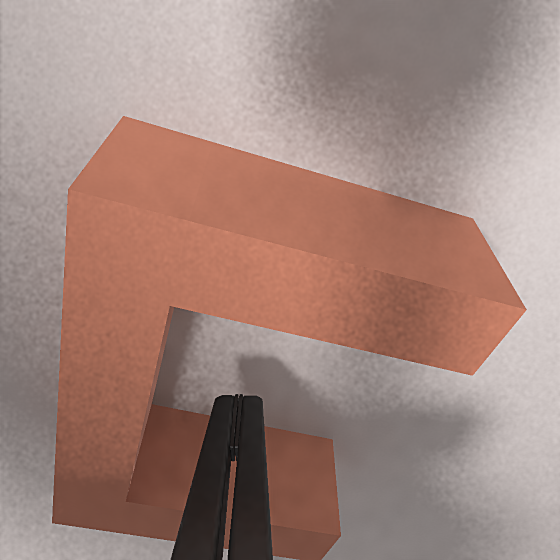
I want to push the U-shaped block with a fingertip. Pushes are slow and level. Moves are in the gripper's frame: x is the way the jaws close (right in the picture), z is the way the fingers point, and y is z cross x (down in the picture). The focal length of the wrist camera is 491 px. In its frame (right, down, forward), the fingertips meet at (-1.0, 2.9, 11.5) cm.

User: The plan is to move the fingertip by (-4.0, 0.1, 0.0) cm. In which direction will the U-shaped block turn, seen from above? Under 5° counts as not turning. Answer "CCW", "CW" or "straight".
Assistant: straight

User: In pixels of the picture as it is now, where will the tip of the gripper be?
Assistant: (73, 403)

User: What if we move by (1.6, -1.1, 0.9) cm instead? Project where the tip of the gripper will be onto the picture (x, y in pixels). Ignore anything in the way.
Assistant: (307, 342)
